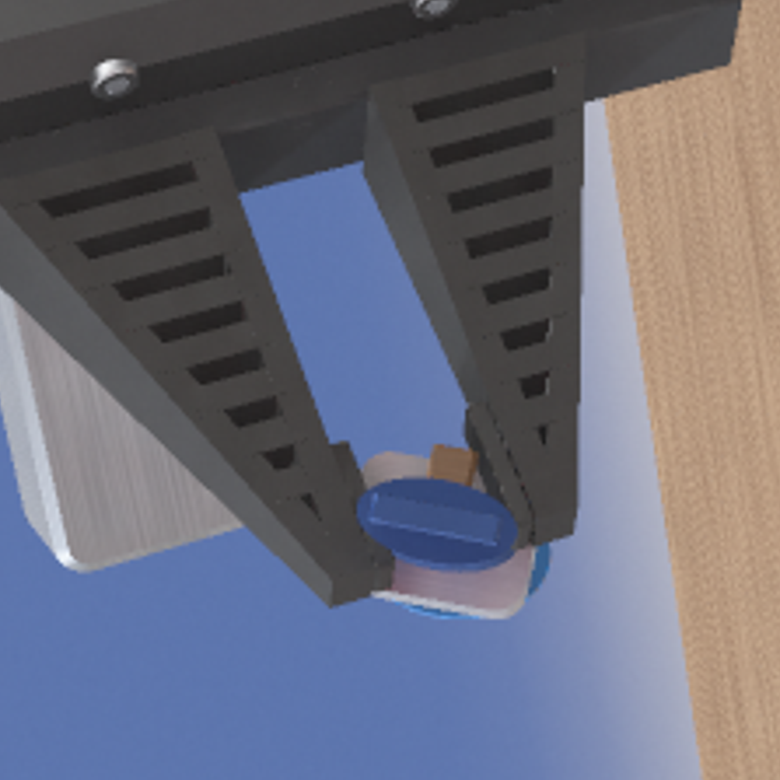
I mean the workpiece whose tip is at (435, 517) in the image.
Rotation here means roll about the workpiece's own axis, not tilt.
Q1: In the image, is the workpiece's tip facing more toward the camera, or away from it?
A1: toward
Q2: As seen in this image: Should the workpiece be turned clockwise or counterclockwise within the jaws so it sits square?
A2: counterclockwise
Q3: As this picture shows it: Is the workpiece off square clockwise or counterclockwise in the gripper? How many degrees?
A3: clockwise, 28°
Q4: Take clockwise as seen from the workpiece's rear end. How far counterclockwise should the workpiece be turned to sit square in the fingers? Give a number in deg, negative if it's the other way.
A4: -28
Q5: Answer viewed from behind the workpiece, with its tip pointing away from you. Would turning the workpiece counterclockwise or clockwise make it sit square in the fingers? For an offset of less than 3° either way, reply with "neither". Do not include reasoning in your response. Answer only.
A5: clockwise
